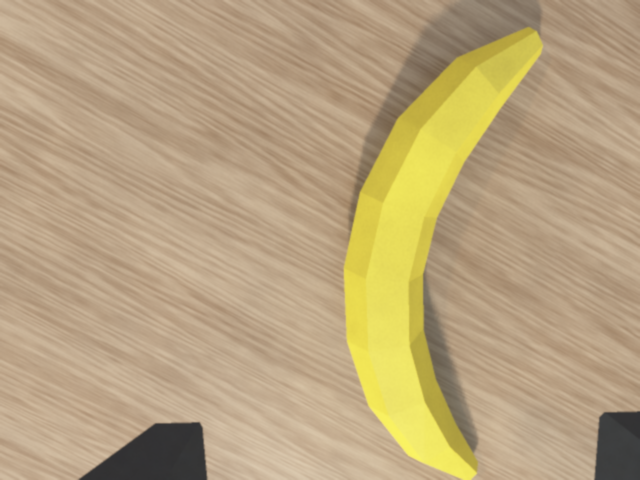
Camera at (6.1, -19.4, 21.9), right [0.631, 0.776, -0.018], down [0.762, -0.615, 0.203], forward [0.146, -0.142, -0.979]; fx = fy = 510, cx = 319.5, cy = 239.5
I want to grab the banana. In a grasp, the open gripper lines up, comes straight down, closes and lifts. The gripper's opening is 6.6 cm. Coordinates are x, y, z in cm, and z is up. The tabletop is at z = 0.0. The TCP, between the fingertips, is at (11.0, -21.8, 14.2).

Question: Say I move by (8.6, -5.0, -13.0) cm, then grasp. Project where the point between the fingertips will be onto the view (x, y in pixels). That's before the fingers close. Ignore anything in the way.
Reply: (388, 473)

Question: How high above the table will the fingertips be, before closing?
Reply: 1.2 cm

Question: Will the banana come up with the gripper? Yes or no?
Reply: No
